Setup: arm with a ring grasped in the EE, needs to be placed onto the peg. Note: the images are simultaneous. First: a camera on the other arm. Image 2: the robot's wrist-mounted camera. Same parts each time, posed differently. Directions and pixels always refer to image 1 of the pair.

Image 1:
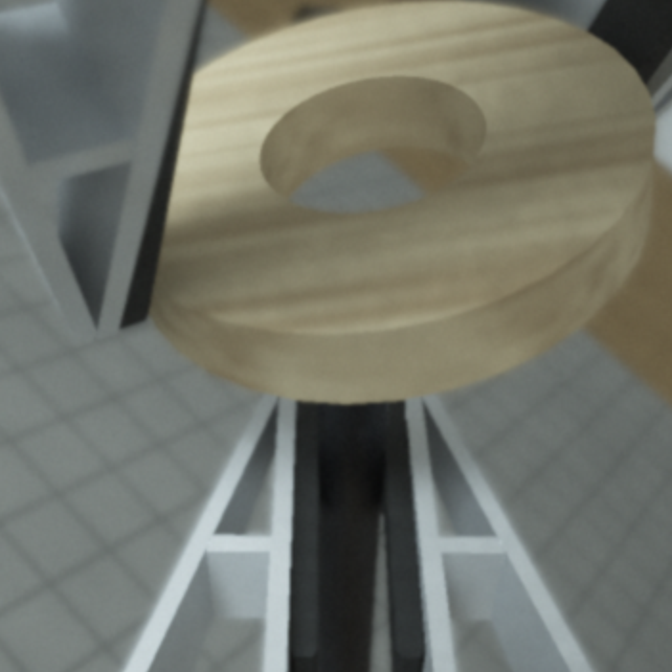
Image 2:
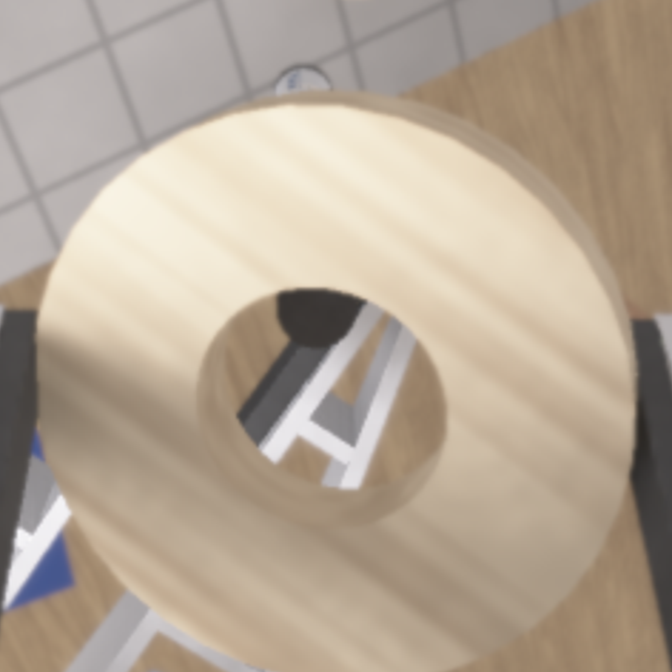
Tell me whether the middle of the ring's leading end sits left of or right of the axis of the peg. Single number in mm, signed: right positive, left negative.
1.7
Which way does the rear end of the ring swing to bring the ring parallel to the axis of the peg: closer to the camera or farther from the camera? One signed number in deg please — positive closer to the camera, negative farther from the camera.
-9
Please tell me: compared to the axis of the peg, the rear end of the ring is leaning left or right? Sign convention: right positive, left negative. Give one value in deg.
-10
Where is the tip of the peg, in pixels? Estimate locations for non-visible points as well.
[356, 343]
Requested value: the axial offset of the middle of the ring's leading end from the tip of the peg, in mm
12.5 mm

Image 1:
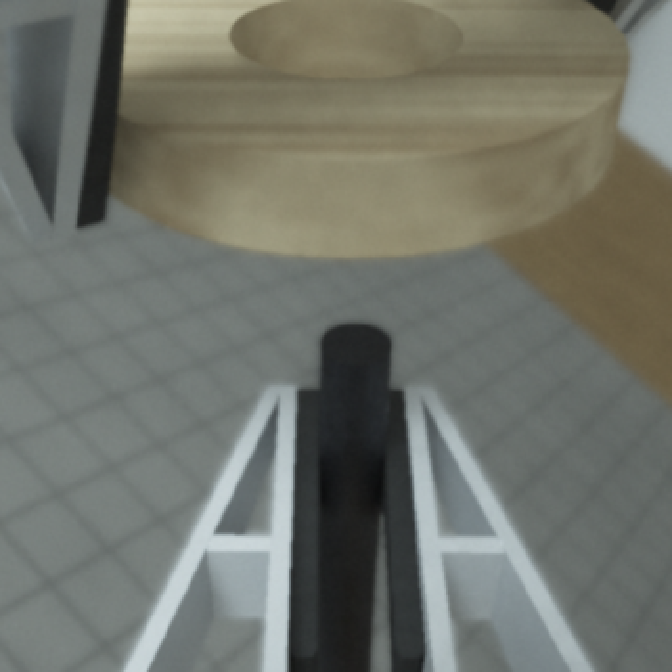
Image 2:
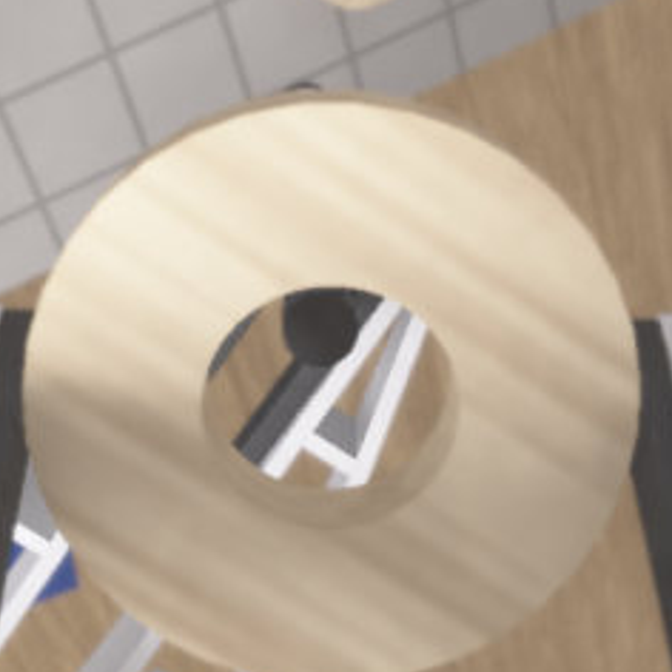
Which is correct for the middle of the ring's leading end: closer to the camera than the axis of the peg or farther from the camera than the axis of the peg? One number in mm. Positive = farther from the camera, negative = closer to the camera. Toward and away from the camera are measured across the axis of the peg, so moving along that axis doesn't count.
2.2
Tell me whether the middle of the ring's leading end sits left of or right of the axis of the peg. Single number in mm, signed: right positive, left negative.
-1.5
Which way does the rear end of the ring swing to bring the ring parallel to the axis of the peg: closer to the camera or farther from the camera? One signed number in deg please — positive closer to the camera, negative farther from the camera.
0
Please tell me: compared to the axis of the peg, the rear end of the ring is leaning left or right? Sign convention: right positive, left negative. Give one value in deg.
0
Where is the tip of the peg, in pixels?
[356, 343]
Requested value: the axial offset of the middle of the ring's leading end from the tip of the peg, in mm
18.8 mm

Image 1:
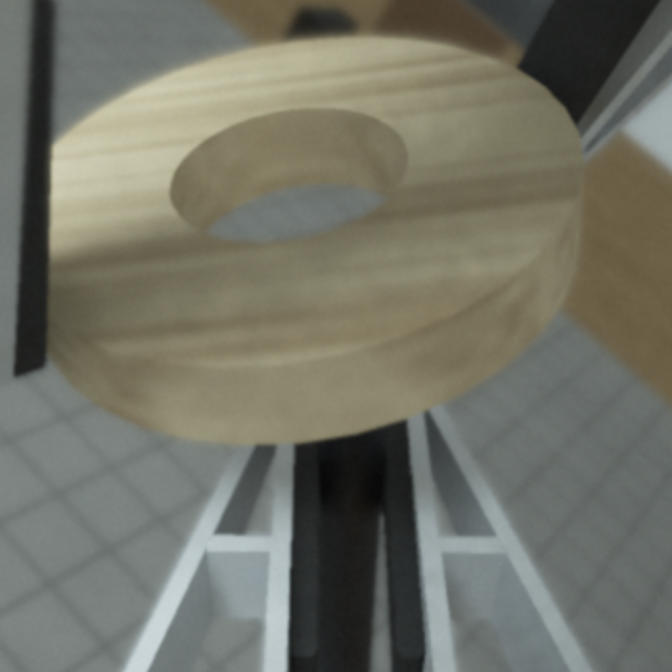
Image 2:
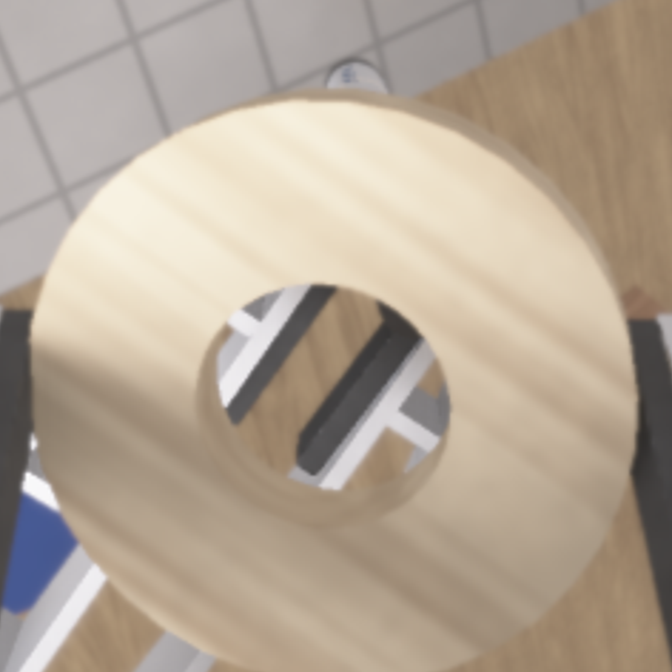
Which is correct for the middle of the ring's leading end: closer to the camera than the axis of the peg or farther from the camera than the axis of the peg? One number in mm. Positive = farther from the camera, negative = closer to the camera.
-5.2
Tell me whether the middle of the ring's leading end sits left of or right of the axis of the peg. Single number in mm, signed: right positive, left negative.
-4.2
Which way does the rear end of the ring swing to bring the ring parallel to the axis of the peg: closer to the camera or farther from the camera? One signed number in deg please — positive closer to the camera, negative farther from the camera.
-5
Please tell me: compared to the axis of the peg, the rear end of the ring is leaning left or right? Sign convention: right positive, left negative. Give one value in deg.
-9
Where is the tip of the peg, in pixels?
[356, 343]
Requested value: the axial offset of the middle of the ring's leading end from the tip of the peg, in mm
12.4 mm

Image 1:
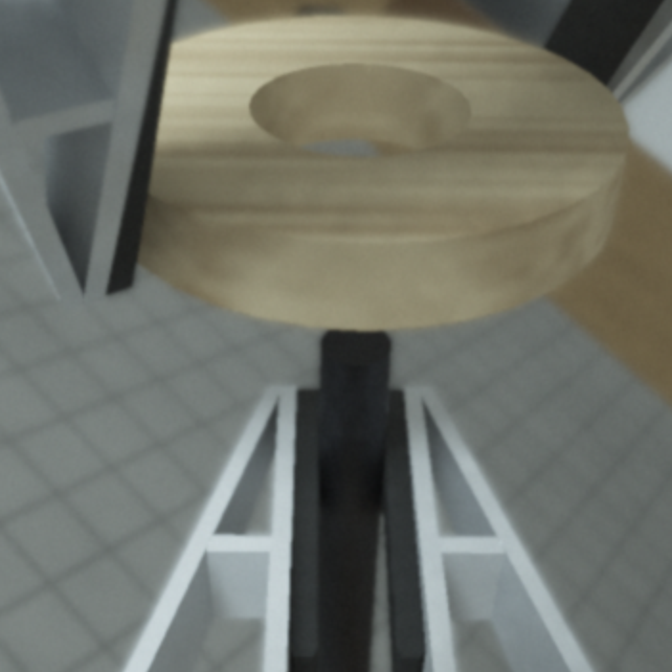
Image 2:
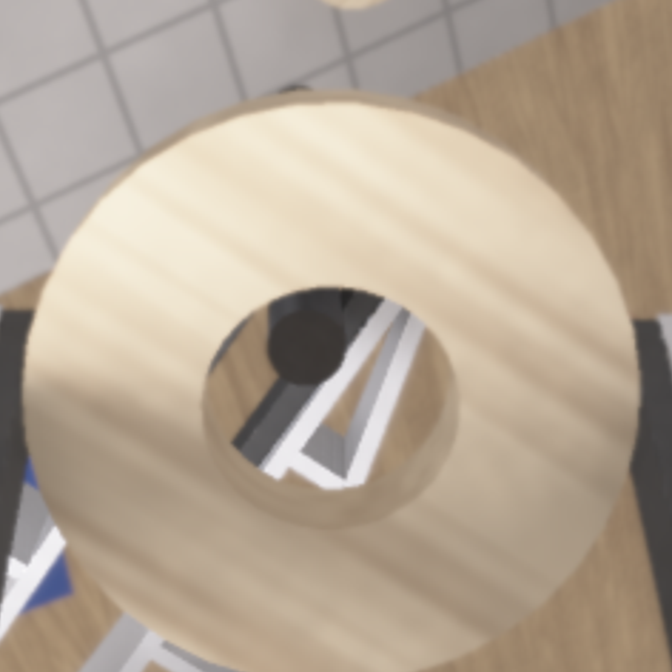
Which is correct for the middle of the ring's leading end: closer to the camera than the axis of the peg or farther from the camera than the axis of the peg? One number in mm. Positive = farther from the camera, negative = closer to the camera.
2.6
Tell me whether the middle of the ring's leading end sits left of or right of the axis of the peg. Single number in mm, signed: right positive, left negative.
-0.3
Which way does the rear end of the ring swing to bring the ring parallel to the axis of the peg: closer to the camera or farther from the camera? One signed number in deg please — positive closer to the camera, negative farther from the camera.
0
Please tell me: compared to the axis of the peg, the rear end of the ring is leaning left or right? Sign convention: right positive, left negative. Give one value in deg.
0
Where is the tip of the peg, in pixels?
[356, 343]
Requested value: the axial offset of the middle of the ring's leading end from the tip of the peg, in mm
13.2 mm
